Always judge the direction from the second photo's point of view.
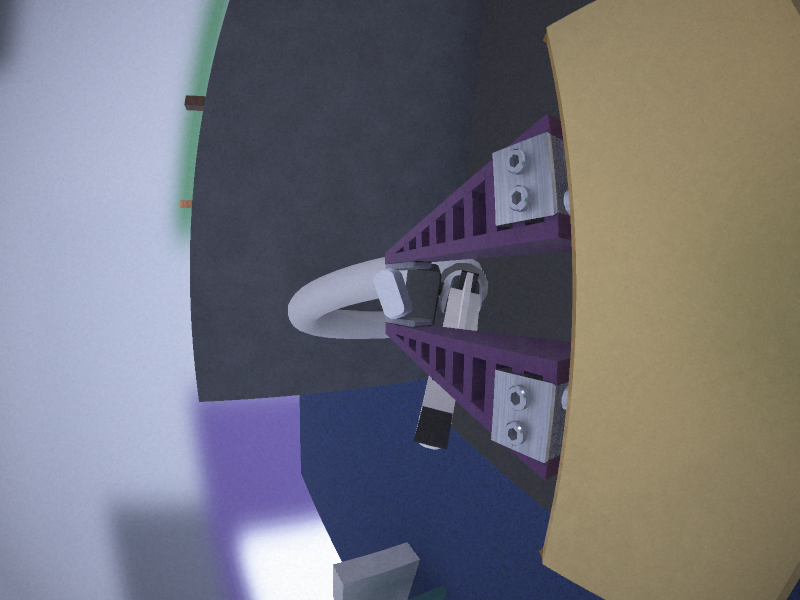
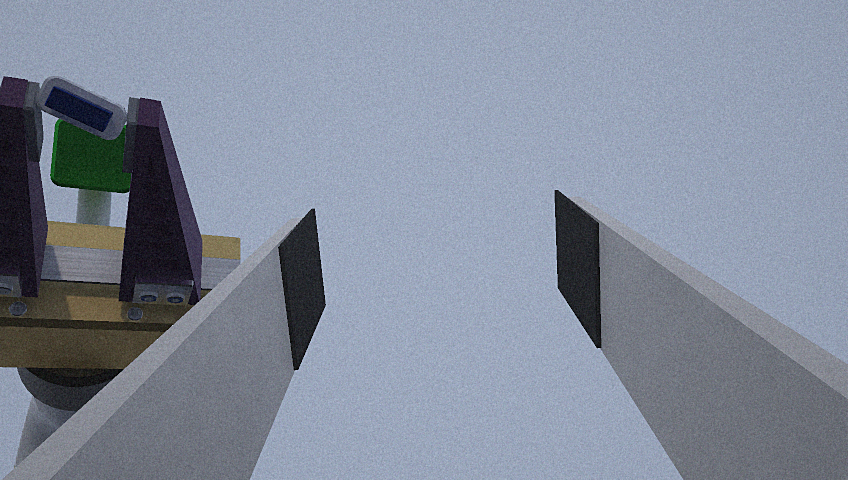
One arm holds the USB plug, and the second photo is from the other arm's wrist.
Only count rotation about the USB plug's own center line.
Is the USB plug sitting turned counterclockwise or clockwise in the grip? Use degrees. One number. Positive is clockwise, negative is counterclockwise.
19
